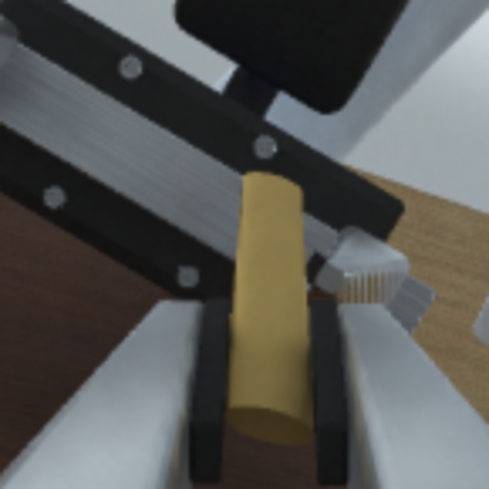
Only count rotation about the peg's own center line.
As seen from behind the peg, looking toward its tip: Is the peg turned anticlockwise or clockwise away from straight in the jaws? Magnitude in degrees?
clockwise, 15°
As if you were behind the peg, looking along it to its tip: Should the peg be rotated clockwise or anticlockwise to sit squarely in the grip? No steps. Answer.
anticlockwise
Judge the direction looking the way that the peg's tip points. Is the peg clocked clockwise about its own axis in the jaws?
yes
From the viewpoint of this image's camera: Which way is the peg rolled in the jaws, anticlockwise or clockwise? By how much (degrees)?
clockwise, 15°
